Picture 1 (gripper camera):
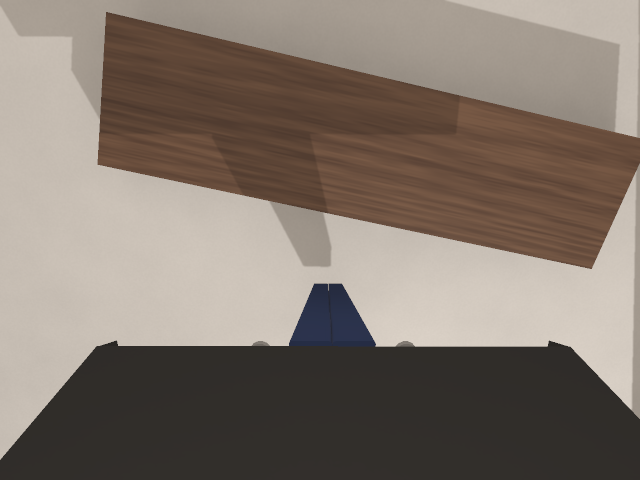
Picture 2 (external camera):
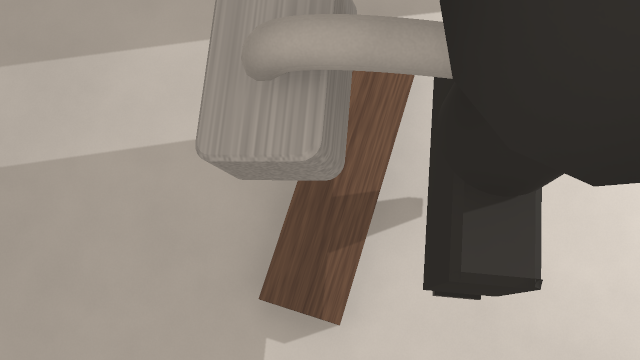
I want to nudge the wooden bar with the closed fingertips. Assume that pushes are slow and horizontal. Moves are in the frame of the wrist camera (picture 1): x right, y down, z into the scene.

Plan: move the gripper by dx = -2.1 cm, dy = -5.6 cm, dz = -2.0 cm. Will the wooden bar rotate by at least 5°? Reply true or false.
true
